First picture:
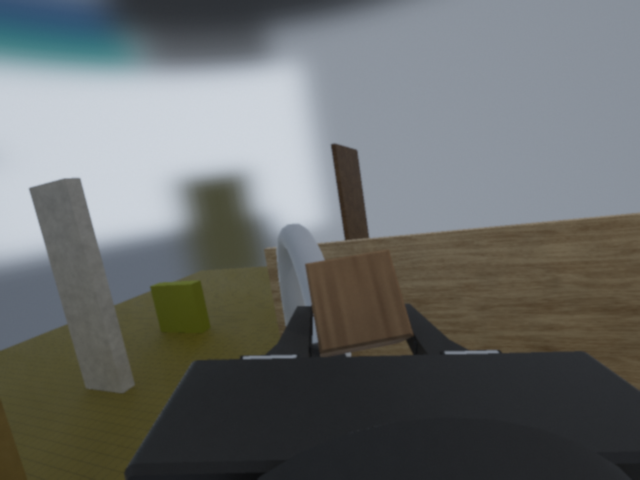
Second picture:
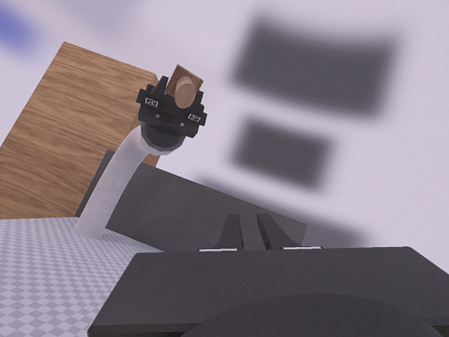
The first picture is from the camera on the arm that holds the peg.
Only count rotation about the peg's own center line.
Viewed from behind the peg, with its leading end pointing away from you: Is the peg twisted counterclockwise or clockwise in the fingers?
Counterclockwise

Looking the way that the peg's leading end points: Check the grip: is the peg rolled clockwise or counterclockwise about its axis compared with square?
Counterclockwise

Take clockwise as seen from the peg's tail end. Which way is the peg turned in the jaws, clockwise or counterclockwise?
Counterclockwise

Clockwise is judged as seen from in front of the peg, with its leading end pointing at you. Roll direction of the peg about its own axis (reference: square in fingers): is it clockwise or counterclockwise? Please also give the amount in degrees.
9° clockwise
